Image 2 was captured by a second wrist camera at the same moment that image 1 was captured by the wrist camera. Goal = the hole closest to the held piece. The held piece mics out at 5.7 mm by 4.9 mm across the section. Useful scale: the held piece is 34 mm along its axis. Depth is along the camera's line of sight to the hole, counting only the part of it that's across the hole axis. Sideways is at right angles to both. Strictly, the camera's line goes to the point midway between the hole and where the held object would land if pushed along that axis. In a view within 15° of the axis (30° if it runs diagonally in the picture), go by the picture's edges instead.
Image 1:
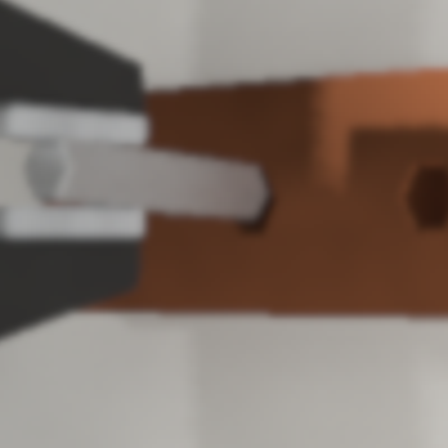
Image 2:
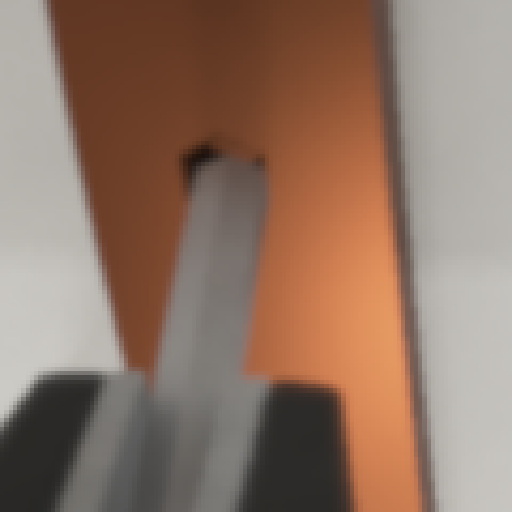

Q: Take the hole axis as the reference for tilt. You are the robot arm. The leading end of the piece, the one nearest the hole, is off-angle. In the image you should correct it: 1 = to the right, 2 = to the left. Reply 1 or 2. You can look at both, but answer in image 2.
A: 1

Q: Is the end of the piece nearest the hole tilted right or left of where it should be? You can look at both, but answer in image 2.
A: left

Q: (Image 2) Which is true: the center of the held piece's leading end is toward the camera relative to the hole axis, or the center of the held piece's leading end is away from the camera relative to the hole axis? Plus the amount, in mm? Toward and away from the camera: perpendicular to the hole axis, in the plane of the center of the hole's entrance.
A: Toward, 0.4 mm

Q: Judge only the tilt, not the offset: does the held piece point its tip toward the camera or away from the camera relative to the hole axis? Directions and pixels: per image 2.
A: Toward

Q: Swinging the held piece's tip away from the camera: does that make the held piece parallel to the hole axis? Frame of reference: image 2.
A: Yes

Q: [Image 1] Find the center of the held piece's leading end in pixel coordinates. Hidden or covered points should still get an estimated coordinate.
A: (246,192)

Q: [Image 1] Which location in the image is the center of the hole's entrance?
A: (250,201)

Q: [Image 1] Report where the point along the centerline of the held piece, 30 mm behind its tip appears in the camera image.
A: (74,172)

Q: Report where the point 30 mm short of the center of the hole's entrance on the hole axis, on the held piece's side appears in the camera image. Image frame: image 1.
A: (34,196)

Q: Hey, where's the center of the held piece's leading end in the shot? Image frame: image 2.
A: (234,180)

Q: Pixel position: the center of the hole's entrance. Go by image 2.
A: (224,176)

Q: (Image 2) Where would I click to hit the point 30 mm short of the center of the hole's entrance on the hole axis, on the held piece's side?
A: (124,468)

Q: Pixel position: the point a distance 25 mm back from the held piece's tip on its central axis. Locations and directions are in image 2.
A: (184,469)

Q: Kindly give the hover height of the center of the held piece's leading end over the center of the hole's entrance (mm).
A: 0.6 mm

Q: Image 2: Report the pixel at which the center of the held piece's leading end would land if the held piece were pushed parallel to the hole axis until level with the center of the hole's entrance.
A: (236,175)

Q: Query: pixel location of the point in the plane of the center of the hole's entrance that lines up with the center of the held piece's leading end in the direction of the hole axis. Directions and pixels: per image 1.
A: (250,192)
